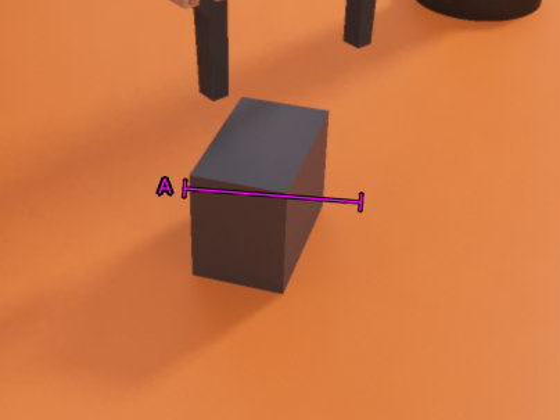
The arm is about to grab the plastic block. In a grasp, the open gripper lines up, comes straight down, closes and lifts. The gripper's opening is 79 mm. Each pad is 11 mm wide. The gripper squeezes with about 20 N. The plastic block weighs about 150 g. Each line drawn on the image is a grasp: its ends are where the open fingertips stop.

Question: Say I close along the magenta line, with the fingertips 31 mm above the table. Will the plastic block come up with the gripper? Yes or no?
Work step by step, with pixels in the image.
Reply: Open fingertips: [184, 188] and [360, 202]
Way in: clear.
The fingers overlap it by 23 mm from their tips.
Width at the pads: 43 mm
Once gripped, the pads press on it about 5° from head-on.
Weight: about 150 g
Center of mass: [261, 191], 8 mm horizontally from the middle of where it's gripped
The pads can hold that.
Answer: Yes
